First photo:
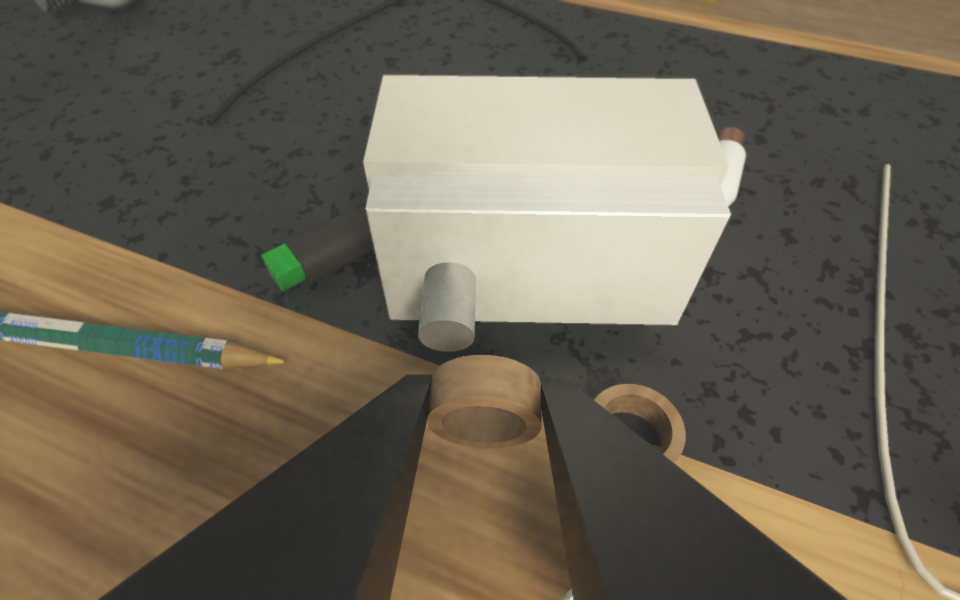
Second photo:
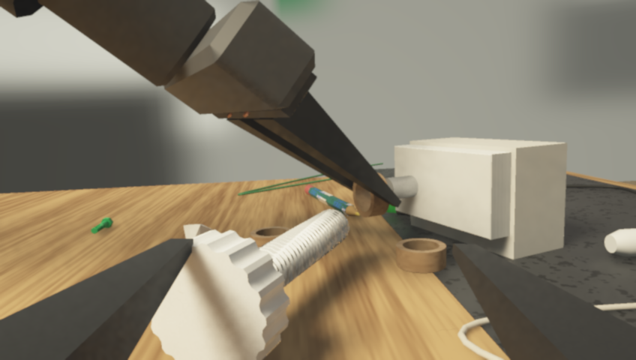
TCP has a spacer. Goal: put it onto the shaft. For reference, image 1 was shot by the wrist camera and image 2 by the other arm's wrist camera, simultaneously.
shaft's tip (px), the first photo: [446, 336]
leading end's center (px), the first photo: [486, 383]
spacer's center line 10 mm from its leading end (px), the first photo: [484, 420]
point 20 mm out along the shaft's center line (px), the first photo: [441, 405]
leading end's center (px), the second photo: [378, 193]
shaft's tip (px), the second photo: [387, 189]
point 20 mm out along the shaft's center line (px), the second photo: [361, 192]
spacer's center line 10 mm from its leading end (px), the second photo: [364, 195]
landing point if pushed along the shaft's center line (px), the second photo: [396, 191]
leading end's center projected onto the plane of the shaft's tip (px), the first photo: [487, 337]
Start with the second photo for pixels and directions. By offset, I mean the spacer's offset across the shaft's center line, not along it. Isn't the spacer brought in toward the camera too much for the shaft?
Yes
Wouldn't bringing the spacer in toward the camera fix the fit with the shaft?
No
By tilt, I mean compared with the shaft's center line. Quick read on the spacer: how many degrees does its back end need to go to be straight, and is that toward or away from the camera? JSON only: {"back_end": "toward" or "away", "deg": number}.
{"back_end": "toward", "deg": 2}
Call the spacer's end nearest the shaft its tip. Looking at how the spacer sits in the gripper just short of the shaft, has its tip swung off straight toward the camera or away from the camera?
Its tip has swung 2° toward the camera.
